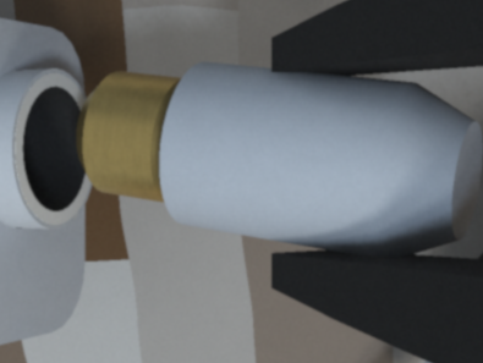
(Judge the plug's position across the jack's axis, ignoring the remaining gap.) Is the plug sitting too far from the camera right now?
Yes

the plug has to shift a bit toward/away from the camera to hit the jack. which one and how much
toward, 3 mm

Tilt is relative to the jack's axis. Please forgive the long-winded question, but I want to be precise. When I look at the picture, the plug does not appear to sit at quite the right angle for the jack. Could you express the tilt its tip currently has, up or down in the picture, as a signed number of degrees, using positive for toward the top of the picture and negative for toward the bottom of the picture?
+8°

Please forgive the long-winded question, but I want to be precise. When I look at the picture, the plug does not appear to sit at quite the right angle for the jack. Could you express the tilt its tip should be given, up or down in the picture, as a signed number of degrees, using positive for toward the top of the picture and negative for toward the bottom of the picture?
-8°

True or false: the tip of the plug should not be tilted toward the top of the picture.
True

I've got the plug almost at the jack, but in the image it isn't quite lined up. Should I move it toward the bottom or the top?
bottom

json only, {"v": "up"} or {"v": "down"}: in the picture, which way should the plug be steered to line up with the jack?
{"v": "down"}
